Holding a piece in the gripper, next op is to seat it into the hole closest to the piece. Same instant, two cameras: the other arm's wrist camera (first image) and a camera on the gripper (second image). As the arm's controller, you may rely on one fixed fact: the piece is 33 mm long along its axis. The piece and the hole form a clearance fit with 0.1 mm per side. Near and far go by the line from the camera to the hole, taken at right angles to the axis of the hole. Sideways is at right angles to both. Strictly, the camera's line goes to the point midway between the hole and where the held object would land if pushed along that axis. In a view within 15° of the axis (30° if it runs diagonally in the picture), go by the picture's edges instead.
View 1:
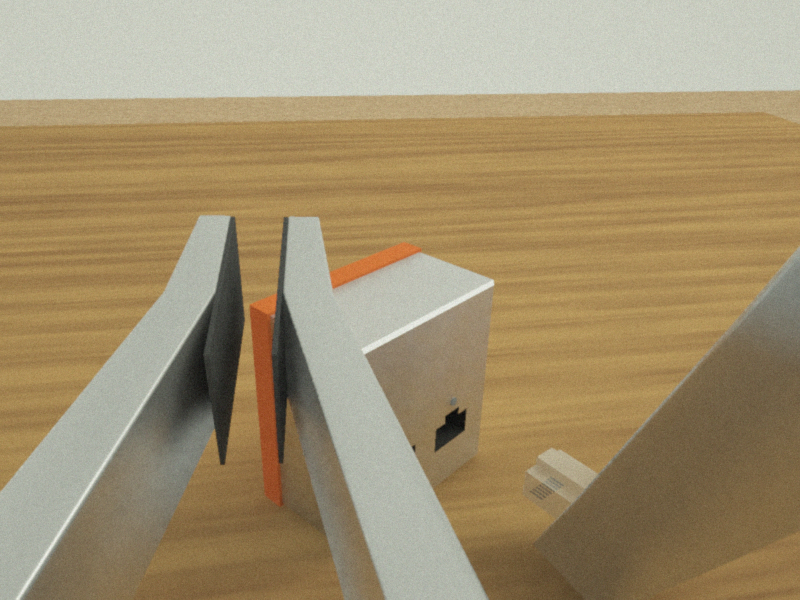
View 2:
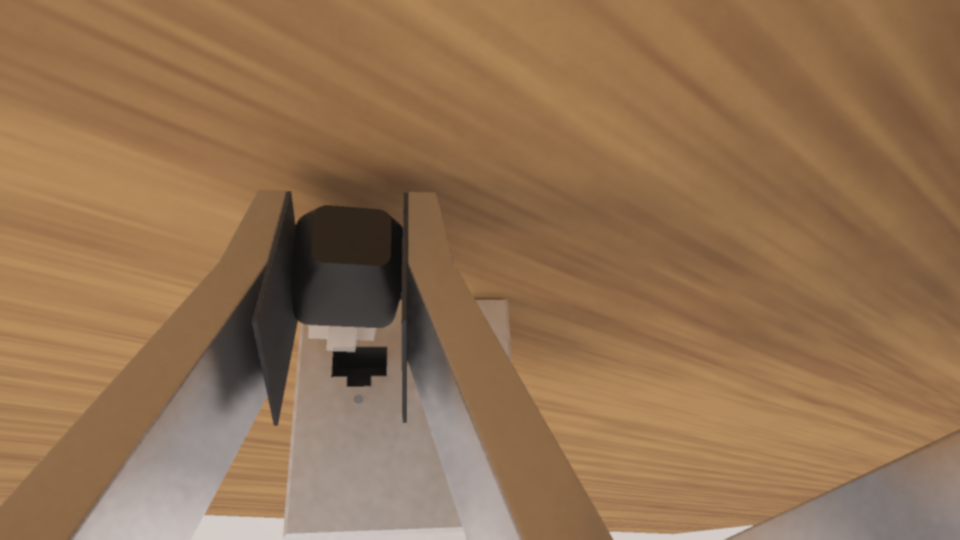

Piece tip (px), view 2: (342, 323)
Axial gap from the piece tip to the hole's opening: 24.0 mm
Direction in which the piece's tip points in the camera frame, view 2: [-0.23, 0.45, 0.86]
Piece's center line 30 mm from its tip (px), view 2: (351, 244)
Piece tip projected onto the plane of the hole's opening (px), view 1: (455, 424)
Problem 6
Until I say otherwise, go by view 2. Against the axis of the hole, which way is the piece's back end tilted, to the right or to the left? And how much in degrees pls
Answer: Right, 7.5°
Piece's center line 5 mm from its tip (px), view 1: (558, 483)
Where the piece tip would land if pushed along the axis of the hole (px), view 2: (352, 365)
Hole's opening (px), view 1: (450, 430)
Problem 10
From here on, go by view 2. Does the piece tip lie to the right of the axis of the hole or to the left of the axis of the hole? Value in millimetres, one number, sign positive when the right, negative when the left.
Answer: -1.7
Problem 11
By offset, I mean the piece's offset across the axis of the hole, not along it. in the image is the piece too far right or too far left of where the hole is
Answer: too far left
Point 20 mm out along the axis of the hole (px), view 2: (352, 327)
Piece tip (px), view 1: (540, 471)
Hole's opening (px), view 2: (359, 361)
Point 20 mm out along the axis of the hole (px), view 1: (521, 469)
